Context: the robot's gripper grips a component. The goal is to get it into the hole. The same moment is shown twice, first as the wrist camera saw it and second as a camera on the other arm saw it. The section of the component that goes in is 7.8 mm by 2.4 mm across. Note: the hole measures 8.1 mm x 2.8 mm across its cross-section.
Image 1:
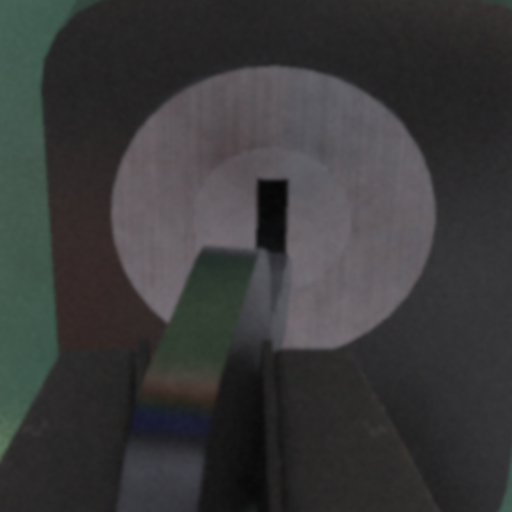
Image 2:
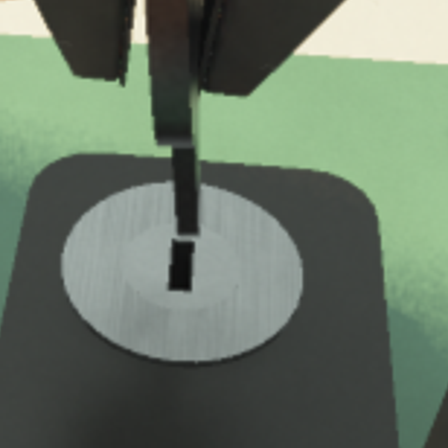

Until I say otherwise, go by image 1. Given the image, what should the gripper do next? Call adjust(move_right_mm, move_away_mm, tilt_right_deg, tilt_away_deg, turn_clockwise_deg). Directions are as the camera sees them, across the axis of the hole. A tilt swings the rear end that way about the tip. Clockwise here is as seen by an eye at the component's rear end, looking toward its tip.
adjust(-0.5, -1.0, 6, 2, 0)
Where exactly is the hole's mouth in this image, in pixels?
(271, 221)
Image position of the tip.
(276, 270)
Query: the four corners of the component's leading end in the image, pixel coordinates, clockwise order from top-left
(262, 257), (292, 259), (291, 284), (261, 282)
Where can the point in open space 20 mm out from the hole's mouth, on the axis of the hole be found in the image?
(269, 340)
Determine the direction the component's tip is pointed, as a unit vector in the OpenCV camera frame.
[0.18, -0.40, 0.90]
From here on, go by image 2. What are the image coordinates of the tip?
(190, 229)
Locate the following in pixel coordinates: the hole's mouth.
(181, 265)
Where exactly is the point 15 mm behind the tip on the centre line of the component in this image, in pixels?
(185, 124)
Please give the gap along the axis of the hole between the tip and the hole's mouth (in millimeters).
7
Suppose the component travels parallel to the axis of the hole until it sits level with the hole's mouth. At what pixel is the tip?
(185, 272)
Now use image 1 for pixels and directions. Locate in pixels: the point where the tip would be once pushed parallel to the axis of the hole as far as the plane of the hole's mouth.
(277, 232)
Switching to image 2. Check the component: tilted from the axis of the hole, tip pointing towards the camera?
Yes
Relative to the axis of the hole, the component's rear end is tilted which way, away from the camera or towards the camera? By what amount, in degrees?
2° away
